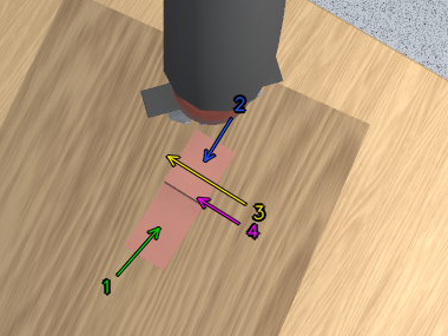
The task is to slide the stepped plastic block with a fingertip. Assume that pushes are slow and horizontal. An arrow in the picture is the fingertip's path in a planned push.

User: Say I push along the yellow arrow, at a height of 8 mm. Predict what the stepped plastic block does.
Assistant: It slides, and turns counterclockwise by about 50° (seen from above).

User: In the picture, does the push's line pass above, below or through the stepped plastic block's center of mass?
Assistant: Above it

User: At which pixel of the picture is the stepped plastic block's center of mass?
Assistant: (186, 191)

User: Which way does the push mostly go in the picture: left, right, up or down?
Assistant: left
